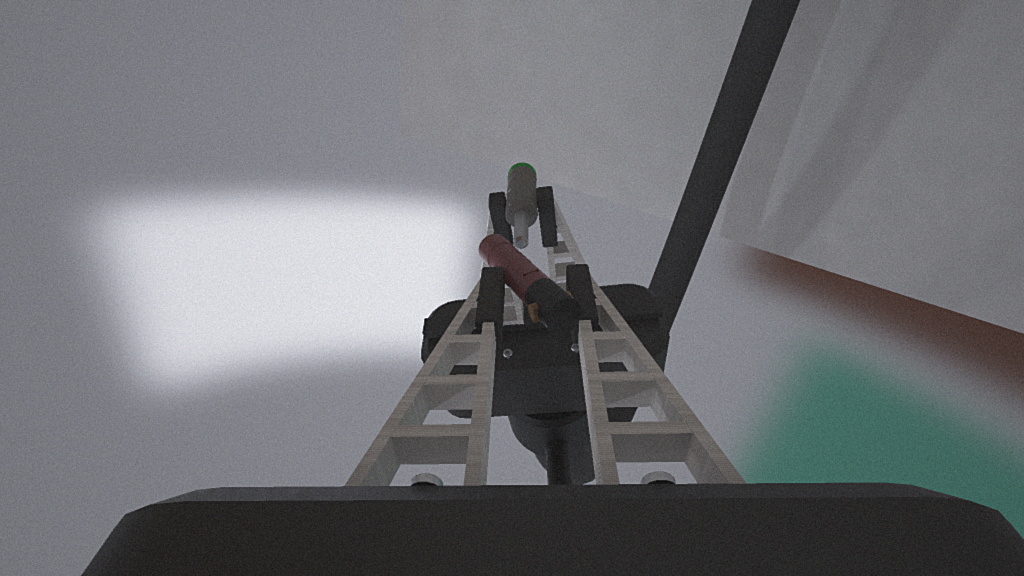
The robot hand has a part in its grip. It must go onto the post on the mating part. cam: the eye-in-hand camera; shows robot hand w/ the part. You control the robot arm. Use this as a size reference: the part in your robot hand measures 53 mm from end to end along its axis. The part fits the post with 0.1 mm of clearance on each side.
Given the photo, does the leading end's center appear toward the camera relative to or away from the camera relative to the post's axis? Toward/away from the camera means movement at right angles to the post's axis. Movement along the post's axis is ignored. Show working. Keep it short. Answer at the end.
Leading end at (492, 248), post at (521, 244)
Gap along the axis ≈ 2.4 mm
Pushed straight on, it lands at (493, 244)
Its miss has a component of 2.5 px away from the camera
Scale that way ≈ 2.43 px/mm
Offset = 2.5 / 2.43 = 1.0 mm
=> away
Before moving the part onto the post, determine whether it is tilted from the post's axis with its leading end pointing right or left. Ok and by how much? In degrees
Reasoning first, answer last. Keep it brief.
Leading end at (492, 248)
50 mm back along its center line: (558, 311)
If it were straight, that would be at (482, 347)
The difference has a component of 73.5 px right
At about 3.8 px/mm, that's 73.5 / 3.8 = 19.3 mm
Its tail end leans asin(19.3 / 50) = 23° that way, so its leading end points left
=> left, 23 degrees
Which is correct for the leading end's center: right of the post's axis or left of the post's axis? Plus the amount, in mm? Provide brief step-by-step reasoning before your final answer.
Leading end at (492, 248), post at (521, 244)
Gap along the axis ≈ 2.4 mm
Pushed straight on, it lands at (493, 244)
Its miss has a component of 27.7 px left
Scale that way ≈ 2.83 px/mm
Offset = 27.7 / 2.83 = 9.8 mm
=> left, 9.8 mm
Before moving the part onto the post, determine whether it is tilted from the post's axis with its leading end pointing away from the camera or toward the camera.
away
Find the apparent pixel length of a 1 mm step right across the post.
2.8
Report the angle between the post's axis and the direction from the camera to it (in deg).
31 degrees
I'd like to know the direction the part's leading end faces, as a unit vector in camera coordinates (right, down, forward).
[-0.38, -0.40, 0.84]
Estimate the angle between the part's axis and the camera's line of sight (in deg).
28 degrees
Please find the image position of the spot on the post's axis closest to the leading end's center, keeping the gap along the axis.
(521, 247)
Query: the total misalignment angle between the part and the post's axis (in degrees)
26 degrees
